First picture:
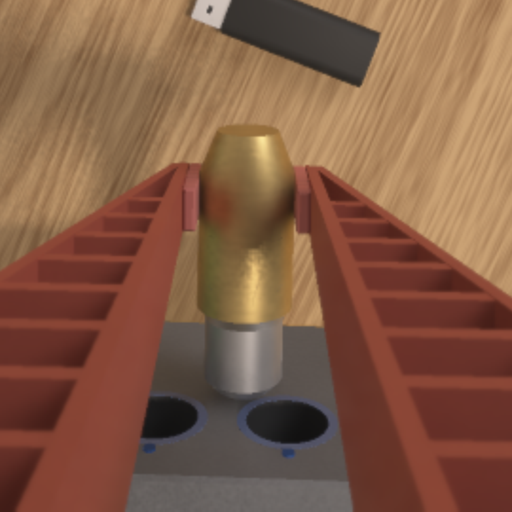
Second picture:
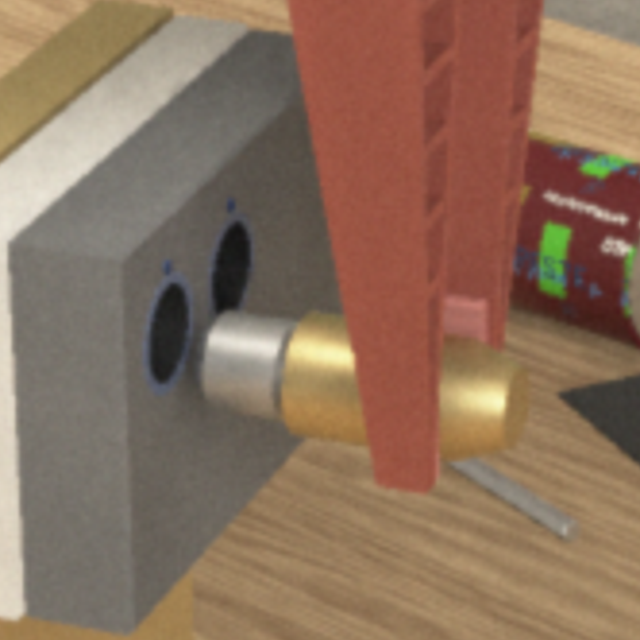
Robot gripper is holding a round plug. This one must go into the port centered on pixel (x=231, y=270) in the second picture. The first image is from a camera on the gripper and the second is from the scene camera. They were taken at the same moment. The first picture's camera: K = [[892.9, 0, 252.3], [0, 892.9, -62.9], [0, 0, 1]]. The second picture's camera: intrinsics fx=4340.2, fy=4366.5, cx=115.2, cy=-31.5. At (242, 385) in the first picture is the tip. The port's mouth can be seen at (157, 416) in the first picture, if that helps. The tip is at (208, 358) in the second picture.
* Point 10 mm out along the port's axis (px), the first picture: (158, 355)
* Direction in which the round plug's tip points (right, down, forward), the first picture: [-0.02, 1.00, -0.01]
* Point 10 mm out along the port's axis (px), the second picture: (299, 281)
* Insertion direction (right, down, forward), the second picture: [-0.91, -0.11, 0.40]
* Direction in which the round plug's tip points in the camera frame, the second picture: [-0.91, -0.11, 0.40]
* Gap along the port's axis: 2.3 mm
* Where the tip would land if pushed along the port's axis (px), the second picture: (192, 355)
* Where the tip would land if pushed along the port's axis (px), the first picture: (242, 399)

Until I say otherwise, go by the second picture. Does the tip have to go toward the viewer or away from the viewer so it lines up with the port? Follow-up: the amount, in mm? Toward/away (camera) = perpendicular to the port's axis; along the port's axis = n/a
Away, 9.3 mm

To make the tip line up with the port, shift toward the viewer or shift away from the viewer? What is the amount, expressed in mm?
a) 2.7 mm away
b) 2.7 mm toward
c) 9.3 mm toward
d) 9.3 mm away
d
